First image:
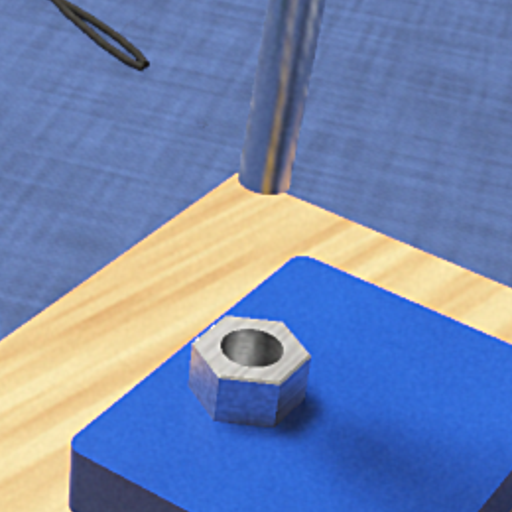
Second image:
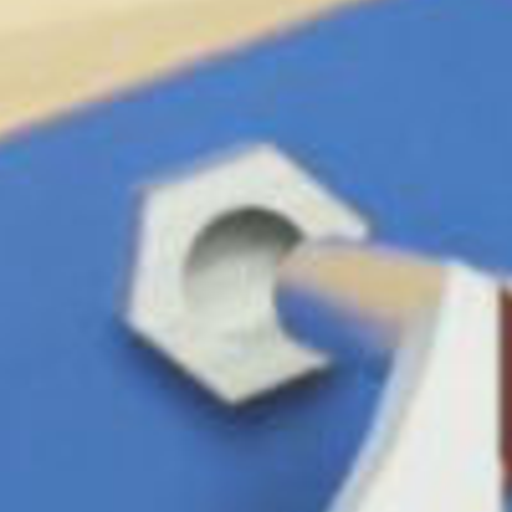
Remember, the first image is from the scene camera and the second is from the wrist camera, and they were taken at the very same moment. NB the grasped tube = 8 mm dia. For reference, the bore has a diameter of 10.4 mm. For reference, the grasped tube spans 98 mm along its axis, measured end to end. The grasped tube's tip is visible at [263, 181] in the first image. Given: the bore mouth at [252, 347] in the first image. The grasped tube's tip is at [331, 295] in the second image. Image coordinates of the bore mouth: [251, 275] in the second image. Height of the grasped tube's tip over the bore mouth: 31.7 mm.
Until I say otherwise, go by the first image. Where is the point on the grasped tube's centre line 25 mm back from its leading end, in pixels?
[291, 28]
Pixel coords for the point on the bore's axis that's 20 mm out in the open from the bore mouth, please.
[265, 246]
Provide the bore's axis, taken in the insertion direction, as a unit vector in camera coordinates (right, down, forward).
[-0.09, 0.78, 0.62]
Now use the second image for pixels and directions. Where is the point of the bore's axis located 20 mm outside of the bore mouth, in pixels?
[312, 294]
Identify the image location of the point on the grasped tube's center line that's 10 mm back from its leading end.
[378, 309]
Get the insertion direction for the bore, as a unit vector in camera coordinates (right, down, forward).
[-0.30, -0.10, 0.95]
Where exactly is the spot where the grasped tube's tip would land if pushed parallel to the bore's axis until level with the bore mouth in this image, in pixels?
[232, 265]
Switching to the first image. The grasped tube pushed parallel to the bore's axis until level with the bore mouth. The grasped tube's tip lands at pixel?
[242, 347]
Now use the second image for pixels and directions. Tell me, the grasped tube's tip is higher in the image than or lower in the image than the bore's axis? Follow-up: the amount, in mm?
Higher, 0.8 mm
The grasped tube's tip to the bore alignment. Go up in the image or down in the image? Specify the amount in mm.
Down, 0.8 mm
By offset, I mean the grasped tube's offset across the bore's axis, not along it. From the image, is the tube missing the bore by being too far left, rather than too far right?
Yes
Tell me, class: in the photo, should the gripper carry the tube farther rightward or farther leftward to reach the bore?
It should carry it farther rightward.
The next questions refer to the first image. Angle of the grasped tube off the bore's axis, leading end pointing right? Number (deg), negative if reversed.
-3
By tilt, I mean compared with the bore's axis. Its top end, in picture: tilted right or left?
right
